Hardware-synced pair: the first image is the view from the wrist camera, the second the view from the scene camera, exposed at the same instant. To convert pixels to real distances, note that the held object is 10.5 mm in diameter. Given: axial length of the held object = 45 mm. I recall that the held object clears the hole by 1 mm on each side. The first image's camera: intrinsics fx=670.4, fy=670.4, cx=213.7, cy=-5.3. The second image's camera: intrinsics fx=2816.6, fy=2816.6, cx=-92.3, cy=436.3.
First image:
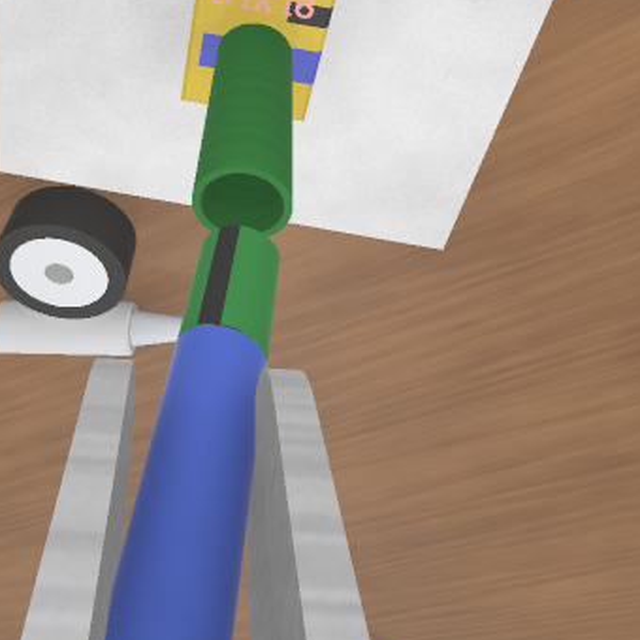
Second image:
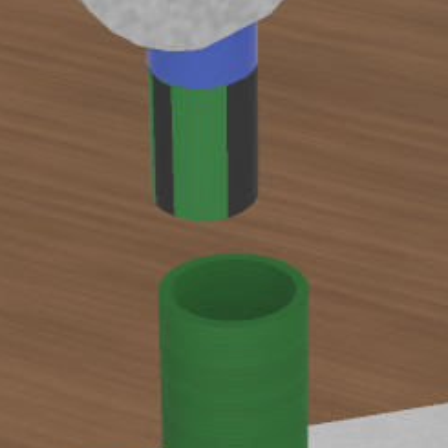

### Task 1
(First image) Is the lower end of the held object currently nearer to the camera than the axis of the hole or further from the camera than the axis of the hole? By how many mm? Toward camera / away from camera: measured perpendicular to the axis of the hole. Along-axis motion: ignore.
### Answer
nearer, 2.7 mm

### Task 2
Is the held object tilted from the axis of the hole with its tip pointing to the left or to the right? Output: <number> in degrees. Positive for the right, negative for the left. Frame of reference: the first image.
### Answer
+5

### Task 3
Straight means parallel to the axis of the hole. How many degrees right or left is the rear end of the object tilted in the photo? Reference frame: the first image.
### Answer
5° left.

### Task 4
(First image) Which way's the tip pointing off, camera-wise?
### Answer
Away from the camera.

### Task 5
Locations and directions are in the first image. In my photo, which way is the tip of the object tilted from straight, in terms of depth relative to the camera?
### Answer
Away from the camera
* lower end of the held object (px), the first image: (241, 253)
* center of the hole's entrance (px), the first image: (241, 204)
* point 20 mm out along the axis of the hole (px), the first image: (231, 326)
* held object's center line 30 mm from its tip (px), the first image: (192, 501)
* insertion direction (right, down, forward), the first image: [0.10, -0.47, 0.88]
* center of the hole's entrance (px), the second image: (233, 289)
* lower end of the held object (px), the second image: (205, 194)
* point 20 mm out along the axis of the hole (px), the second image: (231, 109)
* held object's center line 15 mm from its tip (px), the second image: (202, 62)
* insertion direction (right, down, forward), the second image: [0.07, 0.84, 0.53]
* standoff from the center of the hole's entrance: 11.1 mm
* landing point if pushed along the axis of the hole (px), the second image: (206, 292)
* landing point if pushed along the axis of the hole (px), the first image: (245, 192)

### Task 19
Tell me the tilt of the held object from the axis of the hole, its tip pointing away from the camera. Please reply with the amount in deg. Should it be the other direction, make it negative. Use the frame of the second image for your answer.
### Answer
+5

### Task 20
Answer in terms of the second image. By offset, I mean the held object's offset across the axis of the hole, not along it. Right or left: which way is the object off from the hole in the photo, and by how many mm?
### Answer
Left, 2.7 mm
